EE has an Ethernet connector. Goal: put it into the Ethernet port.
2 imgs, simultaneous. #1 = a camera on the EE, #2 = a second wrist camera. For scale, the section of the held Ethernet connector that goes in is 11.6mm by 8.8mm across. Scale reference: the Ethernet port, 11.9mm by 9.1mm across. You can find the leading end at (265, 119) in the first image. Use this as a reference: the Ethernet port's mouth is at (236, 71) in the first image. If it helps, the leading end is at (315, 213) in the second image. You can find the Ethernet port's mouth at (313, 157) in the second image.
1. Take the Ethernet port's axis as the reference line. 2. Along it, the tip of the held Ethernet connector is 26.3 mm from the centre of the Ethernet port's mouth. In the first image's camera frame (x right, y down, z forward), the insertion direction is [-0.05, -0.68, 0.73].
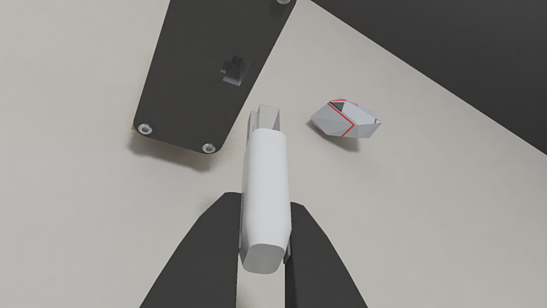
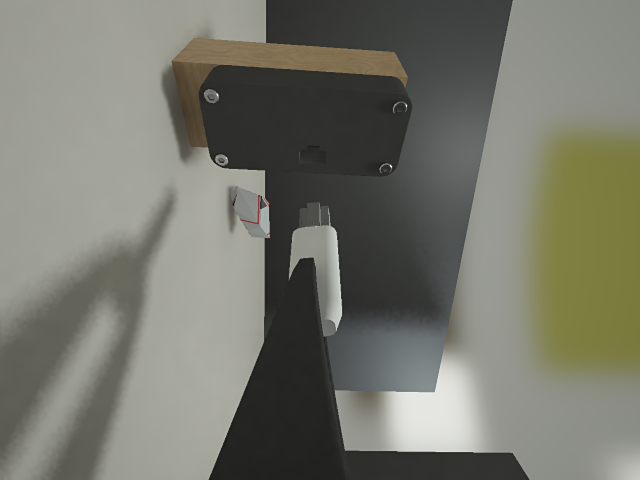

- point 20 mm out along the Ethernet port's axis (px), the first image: (235, 102)
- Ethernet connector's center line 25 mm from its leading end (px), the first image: (264, 171)
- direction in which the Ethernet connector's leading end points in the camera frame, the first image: [-0.01, -0.67, 0.74]
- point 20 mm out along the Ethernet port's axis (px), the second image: (312, 183)
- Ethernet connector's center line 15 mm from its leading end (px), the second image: (314, 237)
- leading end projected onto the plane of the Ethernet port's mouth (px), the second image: (315, 176)
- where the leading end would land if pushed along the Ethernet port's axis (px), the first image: (262, 76)
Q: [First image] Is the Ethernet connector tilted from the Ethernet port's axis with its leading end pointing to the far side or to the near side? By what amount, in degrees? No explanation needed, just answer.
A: 1° to the far side
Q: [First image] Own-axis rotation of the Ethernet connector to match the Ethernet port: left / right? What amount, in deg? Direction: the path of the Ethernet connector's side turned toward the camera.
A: 11° right
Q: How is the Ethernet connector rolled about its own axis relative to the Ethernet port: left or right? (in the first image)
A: left
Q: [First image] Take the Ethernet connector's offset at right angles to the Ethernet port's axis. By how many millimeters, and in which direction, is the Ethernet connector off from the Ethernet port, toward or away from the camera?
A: 3 mm away from the camera
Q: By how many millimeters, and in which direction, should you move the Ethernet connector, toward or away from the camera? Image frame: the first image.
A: 3 mm toward the camera
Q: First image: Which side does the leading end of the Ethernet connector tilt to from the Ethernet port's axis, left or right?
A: right
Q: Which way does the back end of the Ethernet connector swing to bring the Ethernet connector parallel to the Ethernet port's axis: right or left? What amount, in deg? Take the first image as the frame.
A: 2° right
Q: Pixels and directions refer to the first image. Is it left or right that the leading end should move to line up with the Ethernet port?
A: left
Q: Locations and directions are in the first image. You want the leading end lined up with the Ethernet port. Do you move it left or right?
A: left
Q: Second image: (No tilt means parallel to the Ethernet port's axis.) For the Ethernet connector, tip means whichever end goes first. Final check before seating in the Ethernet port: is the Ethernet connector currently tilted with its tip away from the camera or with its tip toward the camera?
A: It is tilted with its tip 3° away from the camera.
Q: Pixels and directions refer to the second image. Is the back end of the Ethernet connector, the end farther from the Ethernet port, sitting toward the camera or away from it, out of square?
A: Toward the camera
